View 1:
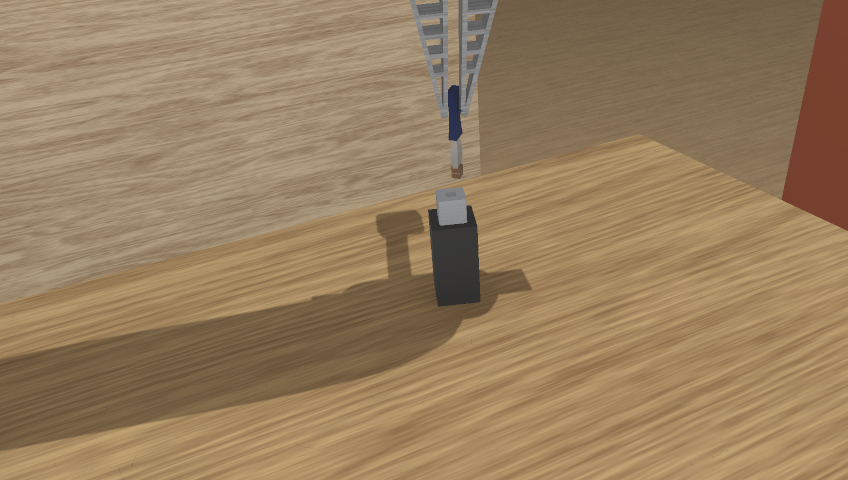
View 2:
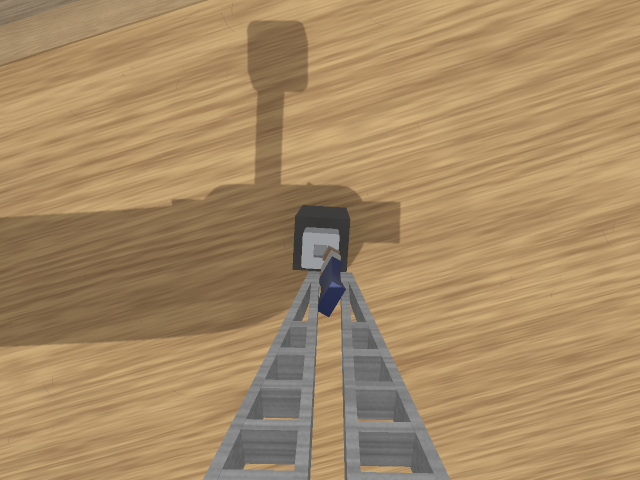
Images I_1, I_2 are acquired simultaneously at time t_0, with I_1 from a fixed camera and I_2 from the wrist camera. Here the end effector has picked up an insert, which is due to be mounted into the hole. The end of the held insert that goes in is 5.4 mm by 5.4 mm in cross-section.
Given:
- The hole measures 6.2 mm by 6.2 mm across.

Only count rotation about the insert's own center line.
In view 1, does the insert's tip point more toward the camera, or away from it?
away
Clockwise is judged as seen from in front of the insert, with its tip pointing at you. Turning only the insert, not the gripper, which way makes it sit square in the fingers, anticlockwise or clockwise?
clockwise
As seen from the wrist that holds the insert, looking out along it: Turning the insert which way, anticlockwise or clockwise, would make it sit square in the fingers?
anticlockwise
